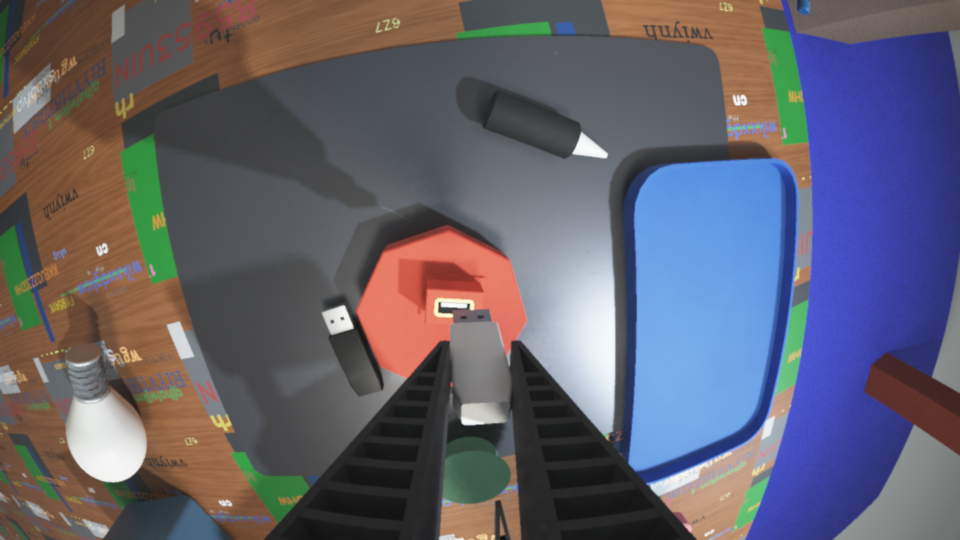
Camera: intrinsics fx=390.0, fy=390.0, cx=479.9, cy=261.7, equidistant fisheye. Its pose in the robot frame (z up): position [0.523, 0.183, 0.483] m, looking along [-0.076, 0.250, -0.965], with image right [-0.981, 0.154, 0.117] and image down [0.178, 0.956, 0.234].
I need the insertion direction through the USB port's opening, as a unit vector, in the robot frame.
[0.00, 0.00, -1.00]
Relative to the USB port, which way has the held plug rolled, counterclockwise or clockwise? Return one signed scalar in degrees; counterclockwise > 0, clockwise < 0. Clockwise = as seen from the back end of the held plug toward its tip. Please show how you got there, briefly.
Across its tip, its midline runs from [452, 315] to [489, 314]
Matched to the USB port, that would run from [452, 314] to [489, 316]
So it's rolled about 6° counterclockwise
So: 6
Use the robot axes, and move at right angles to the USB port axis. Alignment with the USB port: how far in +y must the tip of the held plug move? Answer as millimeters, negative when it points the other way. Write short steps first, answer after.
Move right ≈ -5.3 mm, along [-1.00, -0.02, 0.00]
Move away from the camera ≈ 4.5 mm, along [-0.02, 1.00, 0.00]
y: -5.3 × -0.02 + 4.5 × 1.0 = 4.6 mm
So: 4.6
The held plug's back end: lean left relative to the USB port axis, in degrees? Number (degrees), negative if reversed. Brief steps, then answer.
Tip at [470, 315]
30 mm back along its center line: [478, 368]
If it were straight, that would be at [482, 357]
The difference has a component of 5.5 px left
At about 3.91 px/mm, that's 5.5 / 3.91 = 1.4 mm
Its back end leans asin(1.4 / 30) = 3° that way, so its tip points right
So: 3
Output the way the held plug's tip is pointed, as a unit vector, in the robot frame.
[-0.04, -0.10, -0.99]
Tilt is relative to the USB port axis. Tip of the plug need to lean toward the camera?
No
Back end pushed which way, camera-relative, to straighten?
Toward the camera.
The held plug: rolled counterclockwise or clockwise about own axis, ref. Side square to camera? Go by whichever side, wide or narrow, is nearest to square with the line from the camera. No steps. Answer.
Clockwise
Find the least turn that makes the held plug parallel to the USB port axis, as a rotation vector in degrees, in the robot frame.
[6, -3, 0]
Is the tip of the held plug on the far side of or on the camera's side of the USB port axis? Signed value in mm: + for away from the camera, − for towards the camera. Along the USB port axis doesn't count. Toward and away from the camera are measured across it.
-4.5
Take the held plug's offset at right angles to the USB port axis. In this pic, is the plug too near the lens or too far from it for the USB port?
Too near
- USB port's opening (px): [454, 308]
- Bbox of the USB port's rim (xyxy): [437, 301, 470, 315]
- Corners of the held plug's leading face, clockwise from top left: [452, 309], [489, 308], [489, 320], [452, 321]
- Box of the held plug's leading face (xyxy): [452, 308, 489, 321]
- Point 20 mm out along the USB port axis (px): [457, 329]
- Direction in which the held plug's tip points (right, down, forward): [-0.09, -0.34, 0.94]
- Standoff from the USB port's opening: 21.6 mm
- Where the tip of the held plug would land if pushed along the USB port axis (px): [465, 294]
